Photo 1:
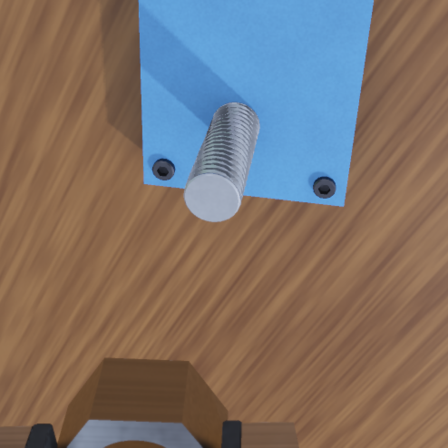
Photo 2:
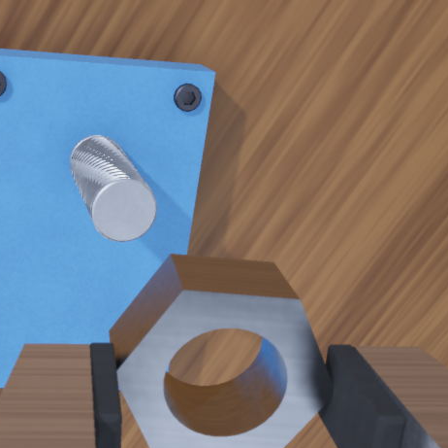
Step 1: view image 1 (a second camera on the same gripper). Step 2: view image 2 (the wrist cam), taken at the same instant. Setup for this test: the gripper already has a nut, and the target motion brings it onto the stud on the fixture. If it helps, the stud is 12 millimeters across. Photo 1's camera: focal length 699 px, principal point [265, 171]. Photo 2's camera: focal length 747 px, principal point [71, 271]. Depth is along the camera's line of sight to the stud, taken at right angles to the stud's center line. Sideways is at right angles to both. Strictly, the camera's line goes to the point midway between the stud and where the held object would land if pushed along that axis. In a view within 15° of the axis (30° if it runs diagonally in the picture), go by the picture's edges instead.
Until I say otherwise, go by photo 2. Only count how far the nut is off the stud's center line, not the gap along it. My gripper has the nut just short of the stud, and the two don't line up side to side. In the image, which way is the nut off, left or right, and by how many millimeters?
Right, 1.1 mm

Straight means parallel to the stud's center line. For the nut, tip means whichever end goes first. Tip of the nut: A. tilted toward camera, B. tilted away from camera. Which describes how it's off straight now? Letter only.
B

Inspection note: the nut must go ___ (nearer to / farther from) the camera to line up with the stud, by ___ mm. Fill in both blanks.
Farther from, 1.9 mm

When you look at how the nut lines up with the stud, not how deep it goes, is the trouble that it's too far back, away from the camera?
No

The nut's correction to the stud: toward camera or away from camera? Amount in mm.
Away from camera, 1.9 mm.

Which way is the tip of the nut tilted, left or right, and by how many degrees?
Right, 5 degrees

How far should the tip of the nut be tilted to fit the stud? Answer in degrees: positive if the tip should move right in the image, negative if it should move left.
-5°
